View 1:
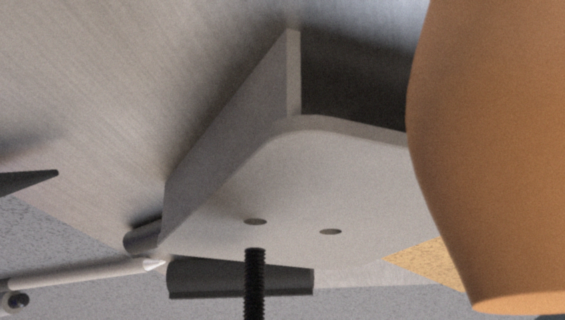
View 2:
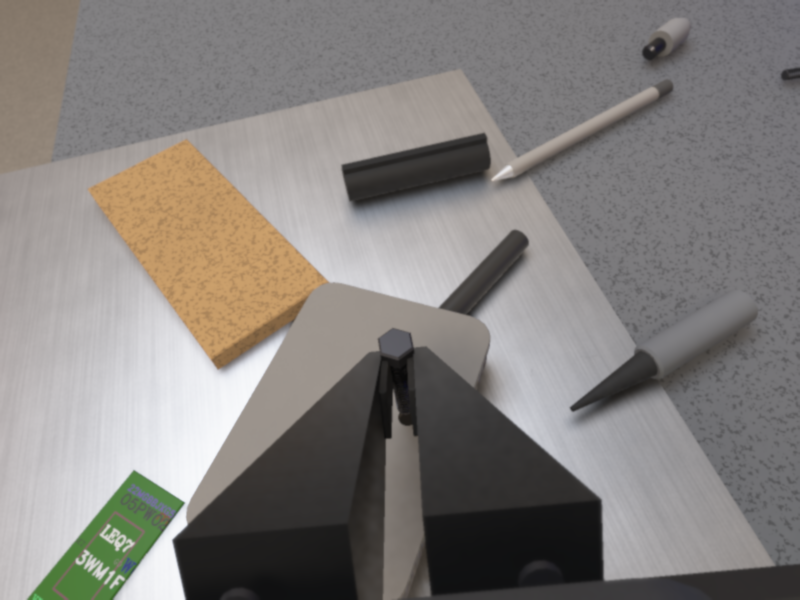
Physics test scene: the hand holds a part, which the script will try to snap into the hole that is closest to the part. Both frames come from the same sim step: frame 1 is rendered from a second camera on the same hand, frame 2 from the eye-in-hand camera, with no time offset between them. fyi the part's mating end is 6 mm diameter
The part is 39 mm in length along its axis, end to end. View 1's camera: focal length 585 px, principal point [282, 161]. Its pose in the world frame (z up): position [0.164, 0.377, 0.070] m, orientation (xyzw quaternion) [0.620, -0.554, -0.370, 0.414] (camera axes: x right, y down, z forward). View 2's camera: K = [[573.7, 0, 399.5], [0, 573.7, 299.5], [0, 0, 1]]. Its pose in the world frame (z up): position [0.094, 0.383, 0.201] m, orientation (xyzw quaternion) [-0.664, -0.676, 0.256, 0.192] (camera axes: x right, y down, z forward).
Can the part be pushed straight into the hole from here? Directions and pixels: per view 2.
Yes. It's lined up and straight, so push it straight in.
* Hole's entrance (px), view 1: [255, 221]
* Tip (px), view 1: [255, 249]
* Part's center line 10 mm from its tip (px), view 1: [254, 286]
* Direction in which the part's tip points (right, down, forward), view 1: [0.00, -0.92, 0.38]
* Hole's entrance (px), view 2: [407, 416]
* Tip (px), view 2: [405, 406]
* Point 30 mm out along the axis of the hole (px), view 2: [400, 372]
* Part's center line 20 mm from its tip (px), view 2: [400, 376]
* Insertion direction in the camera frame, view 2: [0.08, 0.60, 0.79]
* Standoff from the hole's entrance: 7.9 mm
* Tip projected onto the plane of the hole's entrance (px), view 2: [407, 417]
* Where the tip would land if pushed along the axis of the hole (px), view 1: [255, 221]
